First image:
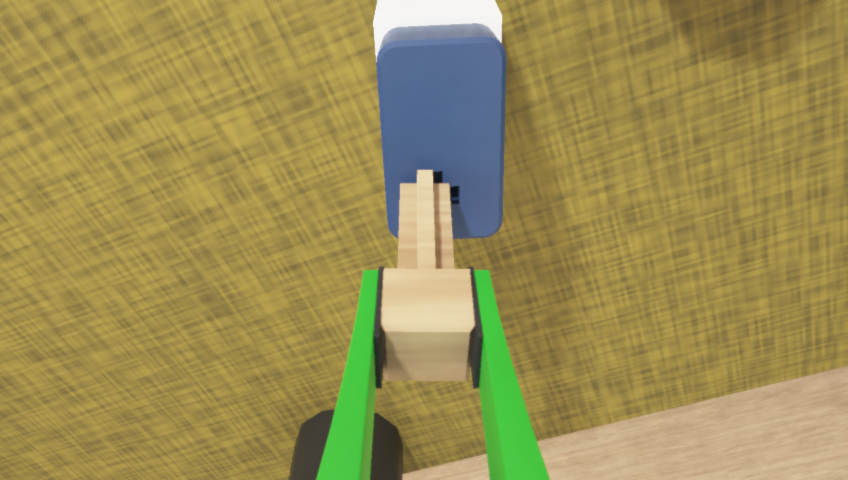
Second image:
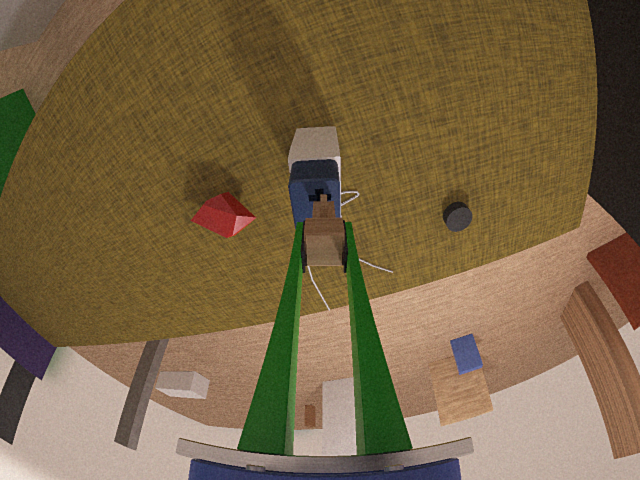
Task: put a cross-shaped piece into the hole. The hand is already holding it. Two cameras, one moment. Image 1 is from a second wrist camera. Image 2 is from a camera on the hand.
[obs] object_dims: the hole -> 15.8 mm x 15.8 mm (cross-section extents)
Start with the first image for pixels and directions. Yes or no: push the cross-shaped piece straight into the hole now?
No. Tilt the cross-shaped piece's rear end 16° nearer to the camera, pivoting on its leading end. Roll it 3° anticlockwise, as seen from its rear end. Shift the cross-shaped piece 3 mm to the right and 4 mm further from the camera. Then push it straight in.
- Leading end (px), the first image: [424, 189]
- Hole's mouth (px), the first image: [433, 196]
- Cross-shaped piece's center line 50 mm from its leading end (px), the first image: [426, 320]
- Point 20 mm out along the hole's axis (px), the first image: [435, 224]
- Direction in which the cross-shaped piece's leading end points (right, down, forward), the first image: [0.00, -0.68, 0.73]
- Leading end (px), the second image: [323, 204]
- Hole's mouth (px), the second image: [319, 197]
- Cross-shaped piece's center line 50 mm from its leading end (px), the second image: [324, 240]
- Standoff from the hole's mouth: 3 mm
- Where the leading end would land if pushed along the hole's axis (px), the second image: [323, 201]
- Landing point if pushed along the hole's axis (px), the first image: [424, 185]
